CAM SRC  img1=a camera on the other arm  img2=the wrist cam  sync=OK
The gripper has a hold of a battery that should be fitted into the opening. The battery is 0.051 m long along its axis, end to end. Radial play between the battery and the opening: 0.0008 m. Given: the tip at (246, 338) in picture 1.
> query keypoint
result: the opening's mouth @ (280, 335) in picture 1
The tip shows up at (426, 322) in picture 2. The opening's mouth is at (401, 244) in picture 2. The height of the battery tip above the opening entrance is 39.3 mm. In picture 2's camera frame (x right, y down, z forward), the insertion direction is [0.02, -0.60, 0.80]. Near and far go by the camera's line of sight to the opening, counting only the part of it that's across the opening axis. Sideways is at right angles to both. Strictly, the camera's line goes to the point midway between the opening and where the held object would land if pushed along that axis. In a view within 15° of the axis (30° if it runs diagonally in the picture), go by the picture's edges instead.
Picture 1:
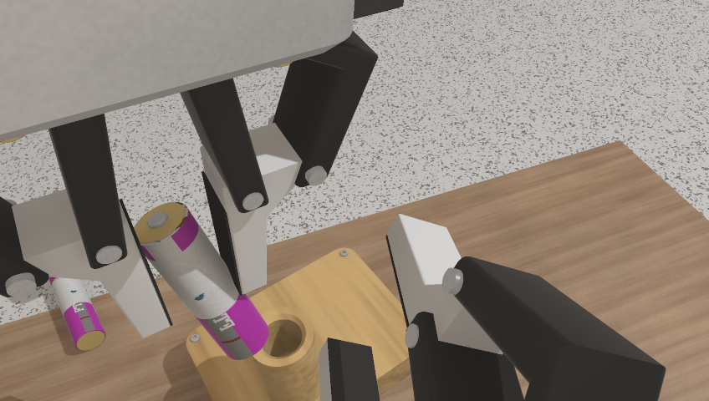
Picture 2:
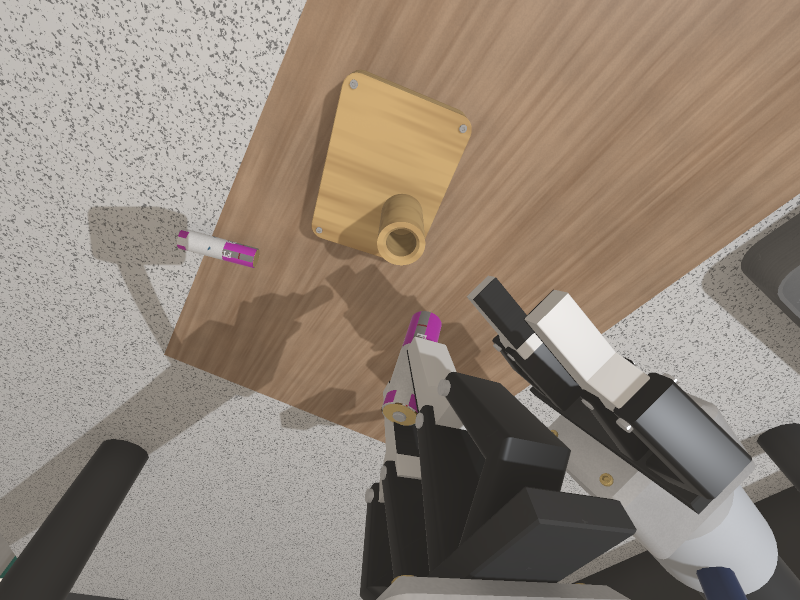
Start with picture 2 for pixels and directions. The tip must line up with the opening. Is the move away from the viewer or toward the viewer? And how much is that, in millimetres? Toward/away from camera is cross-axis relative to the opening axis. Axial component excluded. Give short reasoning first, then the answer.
Picture 2: tip at (426, 322), opening at (401, 244)
Picture 1: tip at (246, 338), opening at (280, 335)
Let g be the gap along the axis, d the offset away from picture 2's camera, and s the offset to the right in picture 2
s ≈ 11.3 mm
In picture 2 it looks 35.2 mm out along the axis: 0.46 g + 0.89 d - 0.06 s = 35.2
In picture 1 it looks 2.4 mm out along the axis: 0.52 g - 0.5 d - 0.69 s = 2.4
Solving: g = 39.0 mm, d = 20.2 mm
Answer: toward, 20.2 mm
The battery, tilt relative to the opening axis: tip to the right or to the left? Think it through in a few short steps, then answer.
Tip at (426, 322)
50 mm back along its center line: (399, 415)
If it were straight, that would be at (432, 413)
The difference has a component of 32.9 px to the left
At about 2.8 px/mm, that's 32.9 / 2.8 = 11.8 mm
Its rear end leans asin(11.8 / 50) = 14° that way, so its tip points to the right
Answer: right
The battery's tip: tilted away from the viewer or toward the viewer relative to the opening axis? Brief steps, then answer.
If it were straight, the battery would be seen about 40° from end-on
It's seen about 44° from end-on
Its rear end leans 44 - 40 = 4° away from the viewer, so its tip points toward the viewer
Answer: toward
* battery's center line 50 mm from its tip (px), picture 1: (159, 221)
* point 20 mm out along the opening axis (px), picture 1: (271, 306)
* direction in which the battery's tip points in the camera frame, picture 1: [0.28, 0.72, 0.64]
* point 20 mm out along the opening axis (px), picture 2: (400, 264)
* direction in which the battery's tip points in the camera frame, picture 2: [0.25, -0.64, 0.73]
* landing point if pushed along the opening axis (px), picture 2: (423, 276)
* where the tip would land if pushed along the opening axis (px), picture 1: (269, 395)
